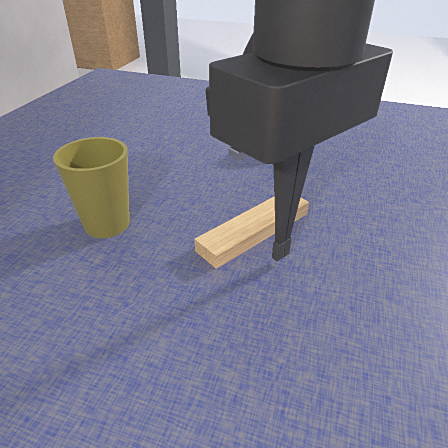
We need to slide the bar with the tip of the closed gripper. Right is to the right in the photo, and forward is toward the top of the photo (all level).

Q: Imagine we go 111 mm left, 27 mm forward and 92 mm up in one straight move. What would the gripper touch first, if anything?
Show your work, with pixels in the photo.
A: Path of the gripper's tip: (280, 255) to (148, 146)
Height above the table: 8 mm to 100 mm
Nothing is in the way.
Answer: Nothing
